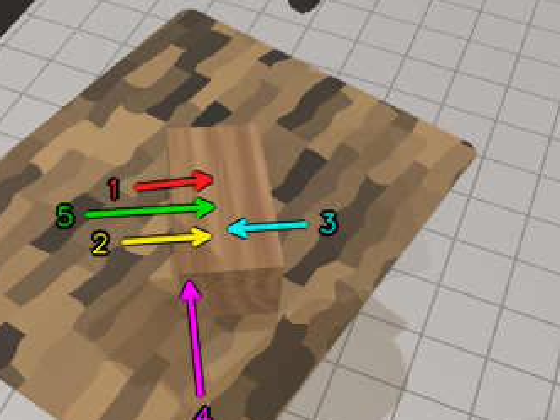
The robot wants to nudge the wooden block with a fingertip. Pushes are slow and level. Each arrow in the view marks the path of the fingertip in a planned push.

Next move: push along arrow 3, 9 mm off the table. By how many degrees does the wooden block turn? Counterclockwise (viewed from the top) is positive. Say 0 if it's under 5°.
0
